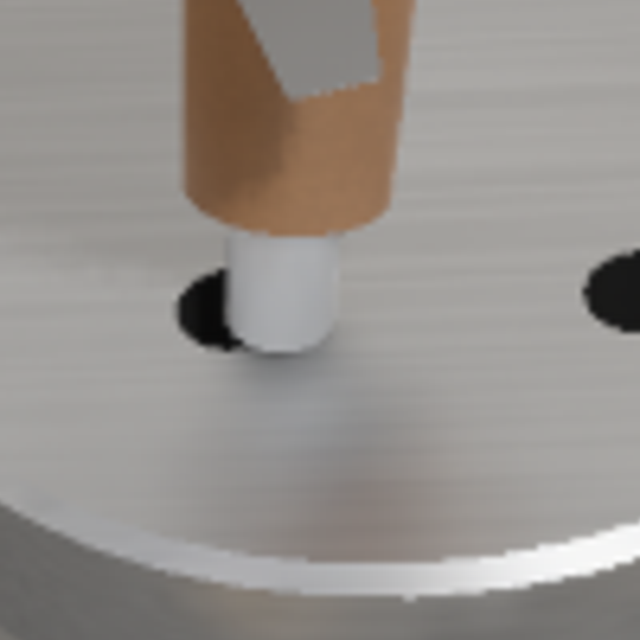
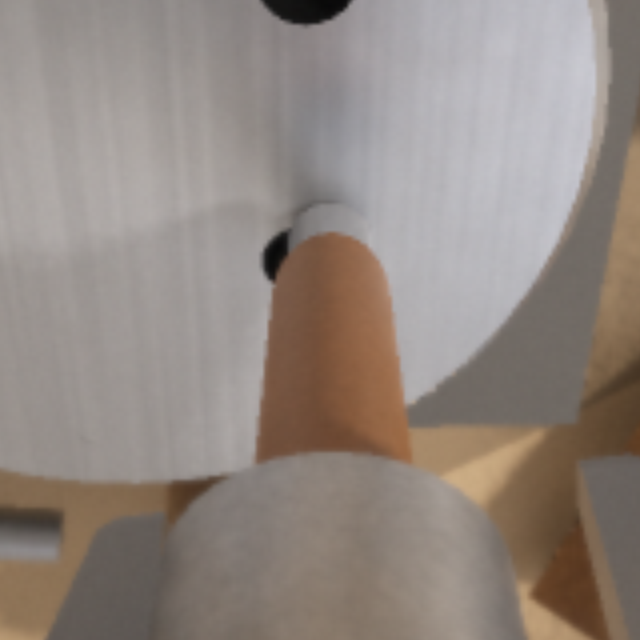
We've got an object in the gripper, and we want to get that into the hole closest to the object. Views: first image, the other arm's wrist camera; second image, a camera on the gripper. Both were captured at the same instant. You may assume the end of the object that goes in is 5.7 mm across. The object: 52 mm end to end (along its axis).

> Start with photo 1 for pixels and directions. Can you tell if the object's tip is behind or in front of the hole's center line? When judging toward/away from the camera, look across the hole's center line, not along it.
in front

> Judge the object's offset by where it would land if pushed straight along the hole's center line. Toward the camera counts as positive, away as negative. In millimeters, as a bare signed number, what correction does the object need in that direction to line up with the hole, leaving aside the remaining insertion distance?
-1.9

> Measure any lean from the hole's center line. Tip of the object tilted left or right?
Left

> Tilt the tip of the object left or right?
Right
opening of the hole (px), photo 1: (235, 308)
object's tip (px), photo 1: (279, 318)
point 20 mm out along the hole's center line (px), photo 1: (193, 18)
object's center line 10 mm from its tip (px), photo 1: (288, 171)
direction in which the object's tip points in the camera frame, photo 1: [-0.11, 0.76, 0.64]
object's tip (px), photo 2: (330, 238)
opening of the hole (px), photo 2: (306, 261)
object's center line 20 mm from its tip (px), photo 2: (332, 417)
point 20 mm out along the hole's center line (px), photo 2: (319, 476)
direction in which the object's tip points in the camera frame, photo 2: [0.06, -0.49, 0.87]
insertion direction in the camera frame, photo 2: [0.00, -0.60, 0.80]
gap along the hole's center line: 0.7 mm
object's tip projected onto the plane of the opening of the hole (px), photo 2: (329, 232)
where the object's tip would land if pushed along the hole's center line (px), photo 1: (281, 327)
